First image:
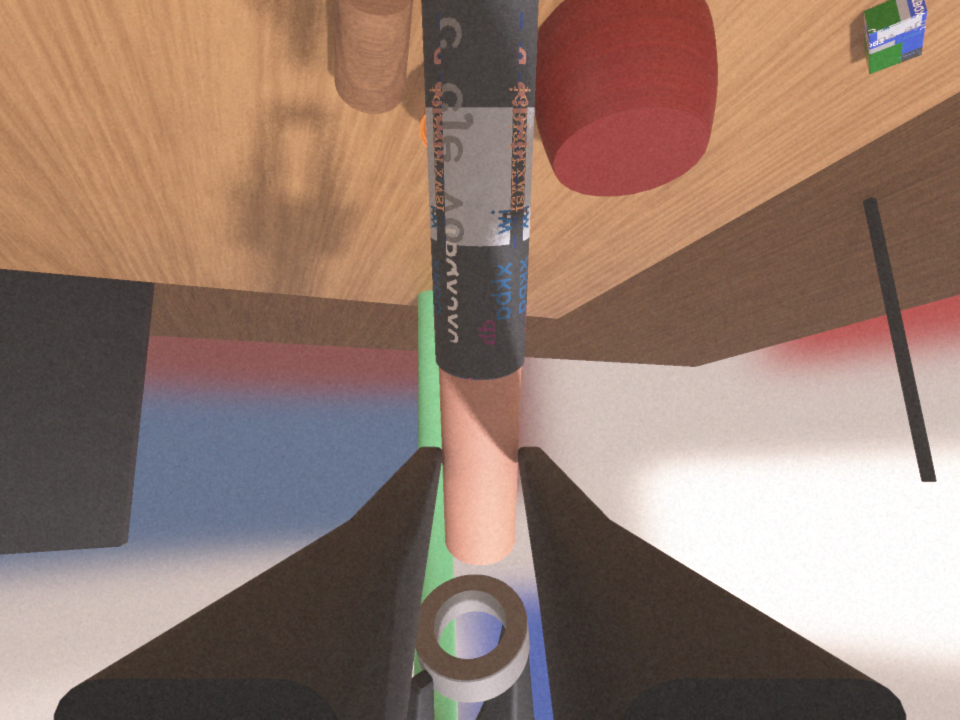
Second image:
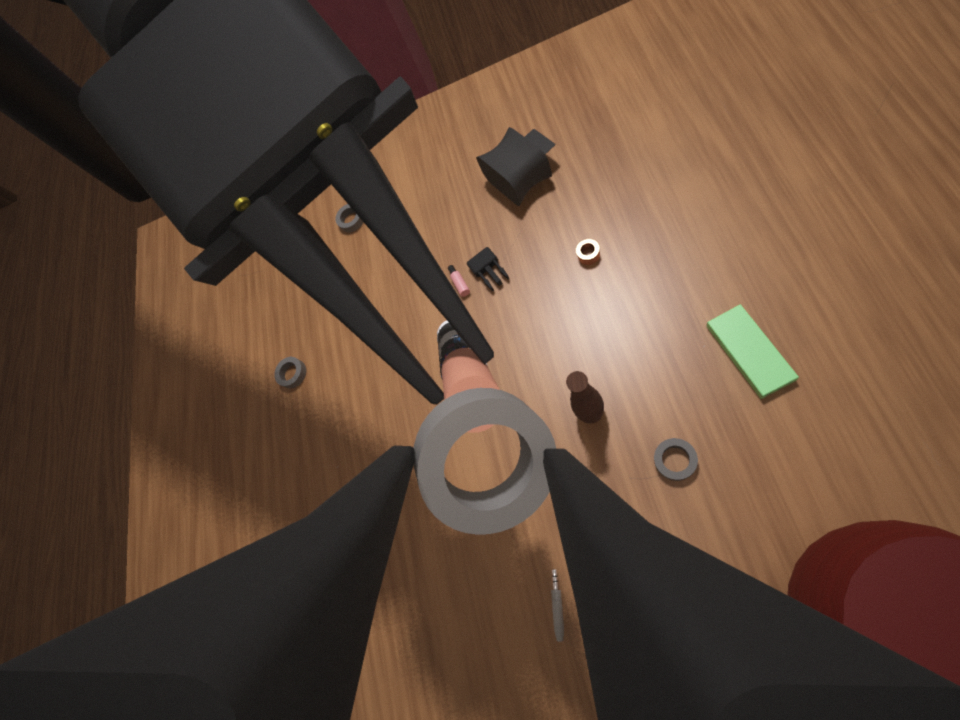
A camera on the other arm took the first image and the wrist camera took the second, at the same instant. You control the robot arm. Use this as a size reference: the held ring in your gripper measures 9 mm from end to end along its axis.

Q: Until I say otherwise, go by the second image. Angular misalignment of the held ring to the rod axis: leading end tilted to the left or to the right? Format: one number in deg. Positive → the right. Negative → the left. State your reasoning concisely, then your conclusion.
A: Leading end at (479, 452)
10 mm back along its center line: (490, 469)
If it were straight, that would be at (484, 469)
The difference has a component of 6.0 px to the right
At about 4.88 px/mm, that's 6.0 / 4.88 = 1.2 mm
Its rear end leans asin(1.2 / 10) = 7° that way, so its leading end points to the left
So: -7

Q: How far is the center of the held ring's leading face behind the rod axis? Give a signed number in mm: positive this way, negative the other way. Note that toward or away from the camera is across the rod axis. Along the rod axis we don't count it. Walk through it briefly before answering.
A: The second image: leading end at (479, 452), rod at (474, 404)
The first image: leading end at (470, 622), rod at (480, 537)
Let g be the gap along the axis, d the offset away from the second image's camera, and s the offset to the right in the second image
s ≈ -1.8 mm
In the second image it looks 10.5 mm out along the axis: 0.28 g + 0.96 d + 0.02 s = 10.5
In the first image it looks 20.8 mm out along the axis: 0.72 g - 0.63 d - 0.3 s = 20.8
Solving: g = 30.1 mm, d = 2.2 mm
So: 2.2

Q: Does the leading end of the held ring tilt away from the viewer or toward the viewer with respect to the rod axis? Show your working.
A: Leading end at (479, 452)
10 mm back along its center line: (490, 469)
If it were straight, that would be at (484, 469)
The difference has a component of 1.8 px away from the viewer
At about 4.56 px/mm, that's 1.8 / 4.56 = 0.4 mm
Its rear end leans asin(0.4 / 10) = 2° that way, so its leading end points toward the viewer
So: toward
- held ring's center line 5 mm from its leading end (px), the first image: (472, 634)
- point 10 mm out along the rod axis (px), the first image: (480, 569)
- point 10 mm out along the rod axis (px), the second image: (477, 415)
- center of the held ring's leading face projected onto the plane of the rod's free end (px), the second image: (469, 413)
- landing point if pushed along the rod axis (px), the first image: (469, 534)

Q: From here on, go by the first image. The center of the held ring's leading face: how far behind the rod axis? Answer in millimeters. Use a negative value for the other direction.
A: 1.2
